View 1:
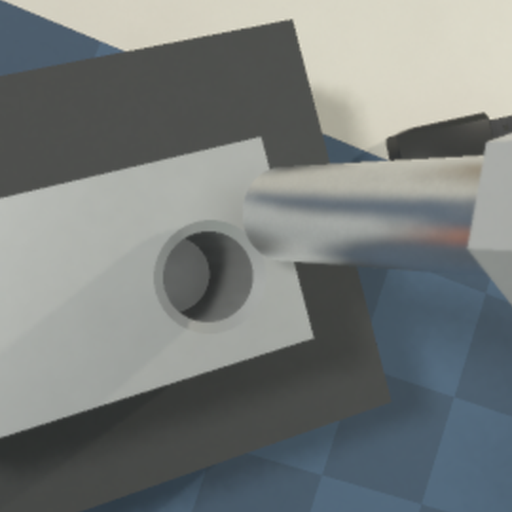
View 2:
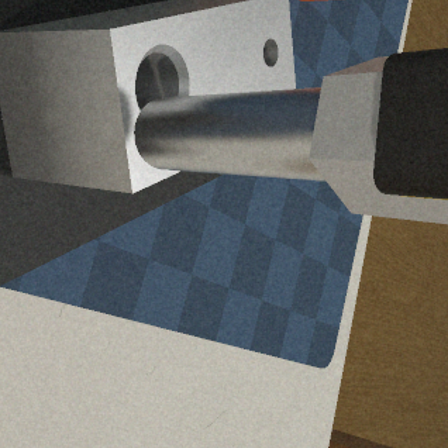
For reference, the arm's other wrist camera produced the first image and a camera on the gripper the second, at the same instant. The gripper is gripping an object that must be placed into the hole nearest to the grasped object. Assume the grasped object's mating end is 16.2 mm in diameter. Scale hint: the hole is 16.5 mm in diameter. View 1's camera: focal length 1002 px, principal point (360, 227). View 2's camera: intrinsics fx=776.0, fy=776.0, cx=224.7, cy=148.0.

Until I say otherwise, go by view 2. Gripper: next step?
Tilt the object's back end 3° toward the bottom of the picture and 17° further from the camera, pivoting on its tip. Shift the object 11 mm toward the top of the picture and 10 mm further from the camera. Then guide it straight in.
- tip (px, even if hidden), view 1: (276, 213)
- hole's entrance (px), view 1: (211, 276)
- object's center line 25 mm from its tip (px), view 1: (363, 214)
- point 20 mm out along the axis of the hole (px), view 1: (237, 278)
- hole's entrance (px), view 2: (163, 86)
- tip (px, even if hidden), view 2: (160, 133)
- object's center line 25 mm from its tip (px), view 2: (228, 133)
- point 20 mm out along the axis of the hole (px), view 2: (231, 88)
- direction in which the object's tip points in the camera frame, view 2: [-0.61, -0.02, 0.79]
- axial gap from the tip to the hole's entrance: 8 mm
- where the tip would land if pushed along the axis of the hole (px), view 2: (133, 131)
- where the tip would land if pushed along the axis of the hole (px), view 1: (264, 215)
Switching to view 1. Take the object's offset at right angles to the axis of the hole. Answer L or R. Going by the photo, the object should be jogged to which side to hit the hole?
L
